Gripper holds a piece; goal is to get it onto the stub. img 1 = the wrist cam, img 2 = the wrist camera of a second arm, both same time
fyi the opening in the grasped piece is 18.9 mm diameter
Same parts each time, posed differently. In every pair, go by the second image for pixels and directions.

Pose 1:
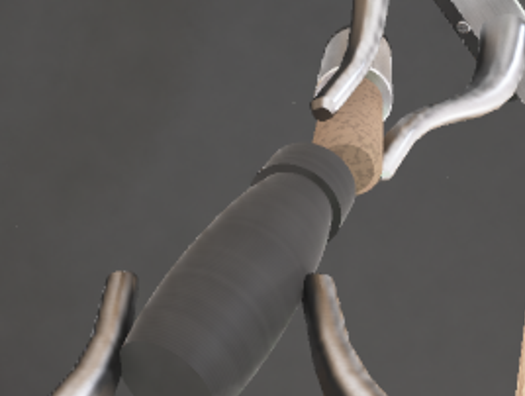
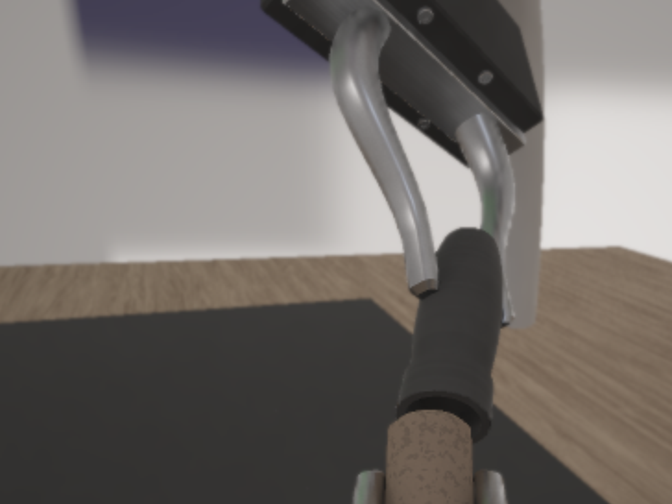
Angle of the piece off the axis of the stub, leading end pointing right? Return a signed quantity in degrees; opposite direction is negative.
-8
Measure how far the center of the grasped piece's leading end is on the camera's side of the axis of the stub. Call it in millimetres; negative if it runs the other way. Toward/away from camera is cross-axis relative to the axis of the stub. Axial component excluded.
-7.7
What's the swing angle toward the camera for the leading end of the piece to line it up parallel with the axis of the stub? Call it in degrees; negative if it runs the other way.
-11
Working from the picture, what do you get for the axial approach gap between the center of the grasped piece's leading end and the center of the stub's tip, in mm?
4.4 mm

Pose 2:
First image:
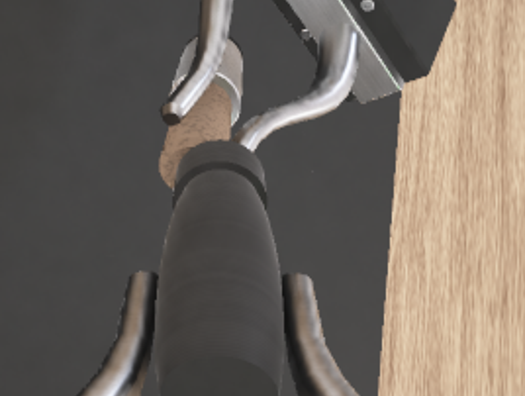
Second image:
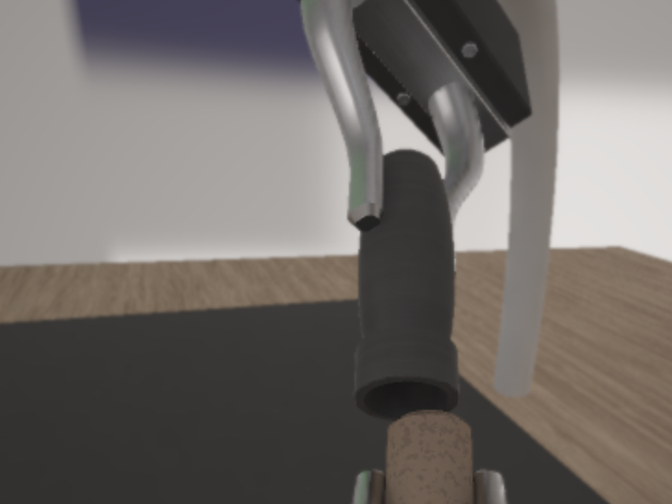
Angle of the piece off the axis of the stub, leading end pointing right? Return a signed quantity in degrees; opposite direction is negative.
+1
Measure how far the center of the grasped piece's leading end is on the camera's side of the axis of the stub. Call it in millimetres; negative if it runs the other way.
+5.6
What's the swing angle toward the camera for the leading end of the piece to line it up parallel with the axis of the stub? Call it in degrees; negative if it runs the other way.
+2
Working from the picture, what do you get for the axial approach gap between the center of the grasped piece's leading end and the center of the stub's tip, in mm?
3.0 mm

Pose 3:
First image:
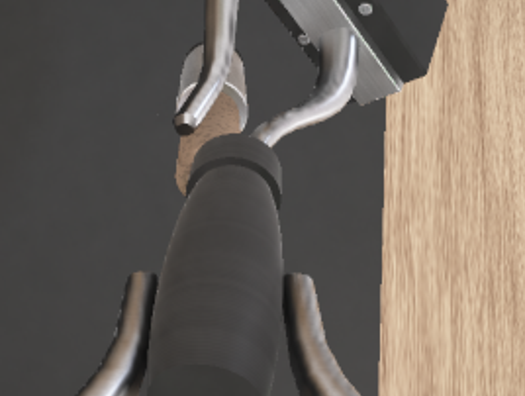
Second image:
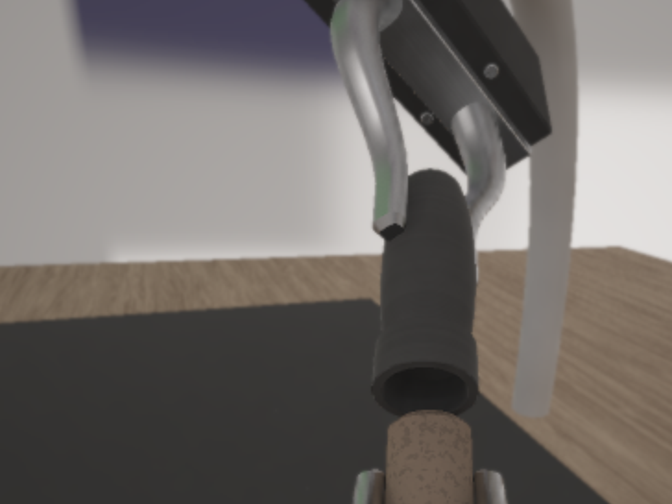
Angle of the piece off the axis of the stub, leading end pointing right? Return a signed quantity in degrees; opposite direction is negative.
-1
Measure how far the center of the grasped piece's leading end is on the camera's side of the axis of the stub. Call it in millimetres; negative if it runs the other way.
+8.4
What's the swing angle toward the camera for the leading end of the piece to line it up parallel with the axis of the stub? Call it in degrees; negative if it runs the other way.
-6
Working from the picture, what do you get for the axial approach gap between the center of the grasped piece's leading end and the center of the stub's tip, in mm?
3.4 mm

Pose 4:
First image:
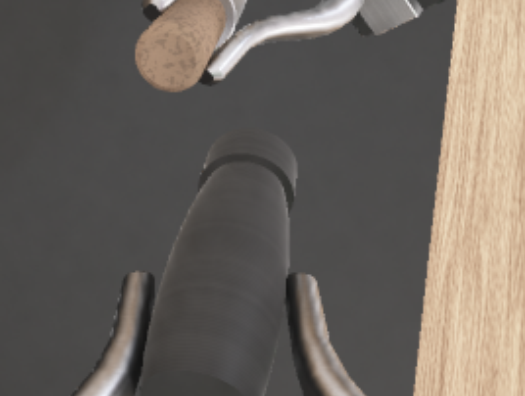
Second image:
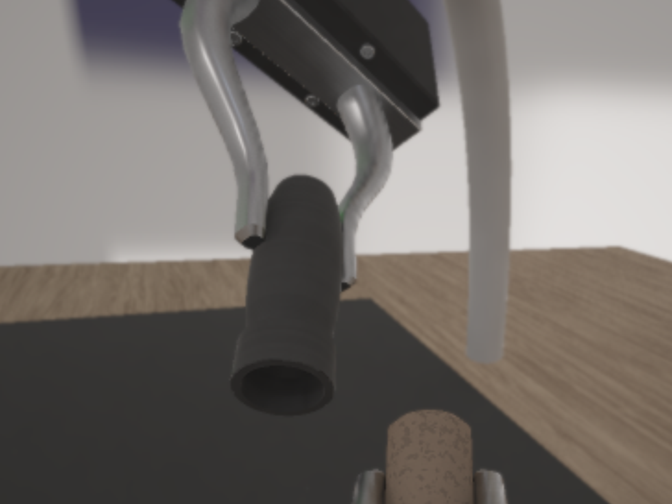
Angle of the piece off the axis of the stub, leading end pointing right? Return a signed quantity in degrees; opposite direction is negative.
+3
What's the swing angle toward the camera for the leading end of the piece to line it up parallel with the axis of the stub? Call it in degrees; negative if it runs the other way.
-6
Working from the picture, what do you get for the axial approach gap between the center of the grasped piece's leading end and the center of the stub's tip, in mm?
7.7 mm
